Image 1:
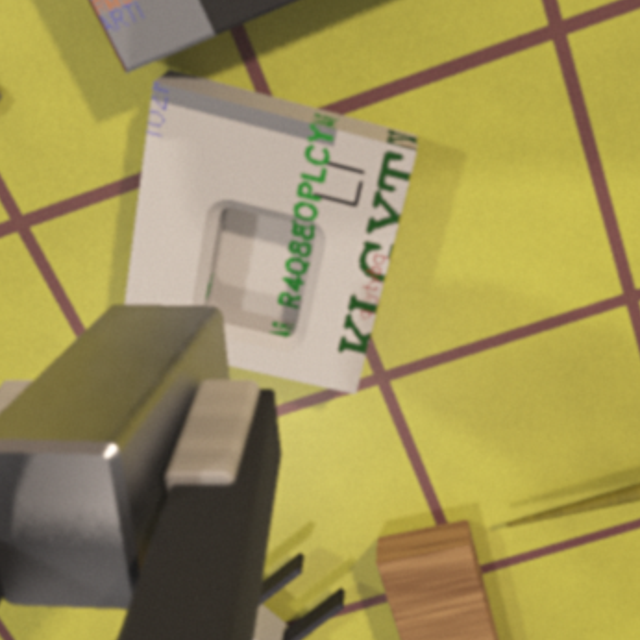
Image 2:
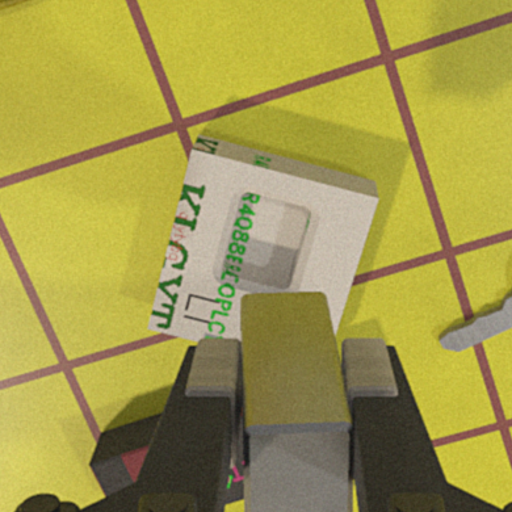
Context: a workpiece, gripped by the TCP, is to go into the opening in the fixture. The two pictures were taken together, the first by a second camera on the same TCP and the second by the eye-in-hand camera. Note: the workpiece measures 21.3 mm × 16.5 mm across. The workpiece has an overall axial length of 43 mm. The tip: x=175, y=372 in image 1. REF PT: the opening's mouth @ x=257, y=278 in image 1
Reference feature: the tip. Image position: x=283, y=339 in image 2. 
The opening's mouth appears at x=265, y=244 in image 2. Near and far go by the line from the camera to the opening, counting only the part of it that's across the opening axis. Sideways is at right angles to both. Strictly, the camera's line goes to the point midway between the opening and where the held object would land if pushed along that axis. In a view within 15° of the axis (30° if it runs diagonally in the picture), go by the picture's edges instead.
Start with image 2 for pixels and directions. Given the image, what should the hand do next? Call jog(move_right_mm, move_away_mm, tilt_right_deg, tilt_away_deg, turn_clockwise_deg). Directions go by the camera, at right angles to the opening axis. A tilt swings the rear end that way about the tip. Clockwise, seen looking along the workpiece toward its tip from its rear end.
jog(-5.9, -0.7, -5, -1, 15)

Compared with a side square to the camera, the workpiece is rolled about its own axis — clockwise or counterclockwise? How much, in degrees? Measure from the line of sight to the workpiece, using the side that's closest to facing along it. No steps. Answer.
clockwise, 5°
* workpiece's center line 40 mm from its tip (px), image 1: x=65, y=518
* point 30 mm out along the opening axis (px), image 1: x=230, y=344
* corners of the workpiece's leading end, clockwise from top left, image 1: x=115, y=308, x=217, y=310, x=231, y=433, x=134, y=431
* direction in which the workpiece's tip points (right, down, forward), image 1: [0.06, -0.45, 0.89]
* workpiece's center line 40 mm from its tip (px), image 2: x=298, y=475
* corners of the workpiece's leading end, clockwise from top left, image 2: x=245, y=295, x=321, y=293, x=320, y=381, x=246, y=383
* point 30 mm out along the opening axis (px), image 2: x=257, y=302
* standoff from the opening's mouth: 4.27 cm
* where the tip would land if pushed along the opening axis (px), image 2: x=289, y=250
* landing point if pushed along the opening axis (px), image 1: x=224, y=271
